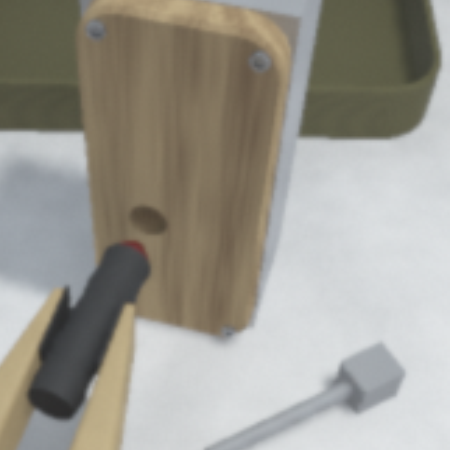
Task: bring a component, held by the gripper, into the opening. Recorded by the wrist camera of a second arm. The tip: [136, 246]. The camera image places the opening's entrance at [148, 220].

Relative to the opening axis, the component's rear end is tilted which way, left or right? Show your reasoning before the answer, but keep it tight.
Tip at [136, 246]
50 mm back along its center line: [52, 401]
If it were straight, that would be at [70, 407]
The difference has a component of 19.7 px left
At about 4.44 px/mm, that's 19.7 / 4.44 = 4.4 mm
Its rear end leans asin(4.4 / 50) = 5° that way, so its tip points right
=> Left
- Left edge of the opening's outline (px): [129, 212]
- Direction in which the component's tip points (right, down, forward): [0.37, -0.80, 0.47]
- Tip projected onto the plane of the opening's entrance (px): [144, 225]
